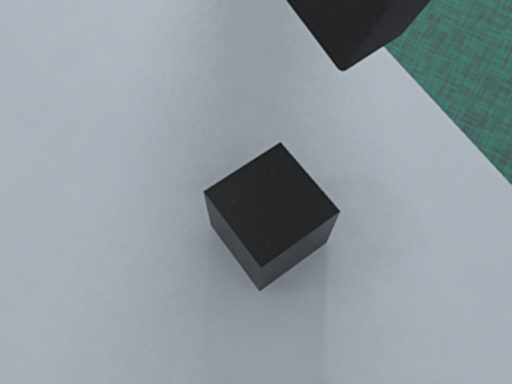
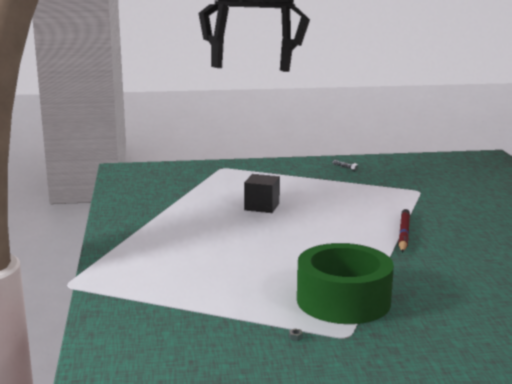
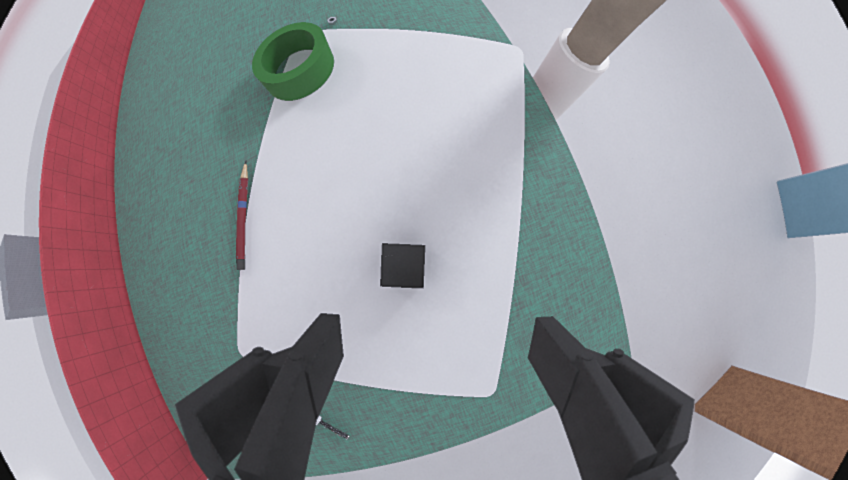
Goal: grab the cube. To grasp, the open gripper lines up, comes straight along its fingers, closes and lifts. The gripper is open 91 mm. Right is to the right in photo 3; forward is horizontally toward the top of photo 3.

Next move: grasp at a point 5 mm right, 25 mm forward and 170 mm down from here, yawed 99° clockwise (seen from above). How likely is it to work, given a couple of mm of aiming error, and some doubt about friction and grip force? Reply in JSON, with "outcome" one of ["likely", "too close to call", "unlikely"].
{"outcome": "likely"}
